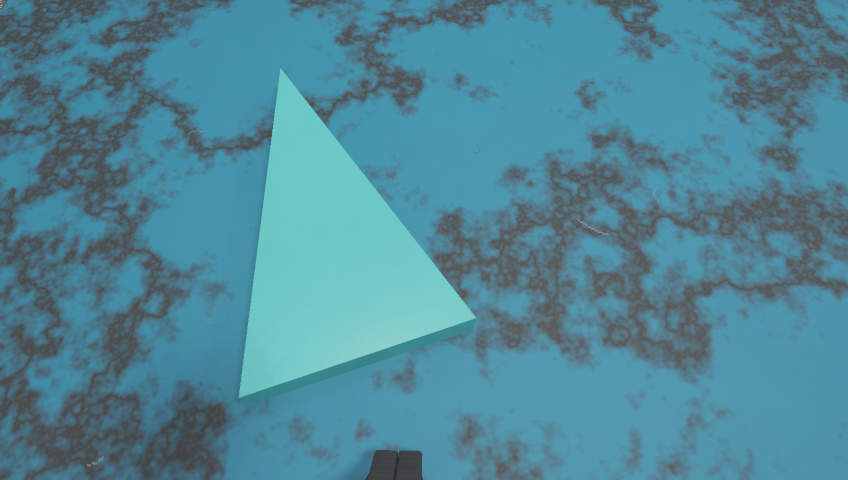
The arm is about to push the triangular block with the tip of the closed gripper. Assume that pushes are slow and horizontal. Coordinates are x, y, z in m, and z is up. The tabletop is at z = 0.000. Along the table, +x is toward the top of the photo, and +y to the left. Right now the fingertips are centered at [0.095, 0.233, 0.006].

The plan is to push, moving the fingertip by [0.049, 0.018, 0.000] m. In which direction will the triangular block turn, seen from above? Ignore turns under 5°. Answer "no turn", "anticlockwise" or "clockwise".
no turn

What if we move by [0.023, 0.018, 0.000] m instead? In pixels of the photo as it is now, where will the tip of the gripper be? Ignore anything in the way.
[343, 381]
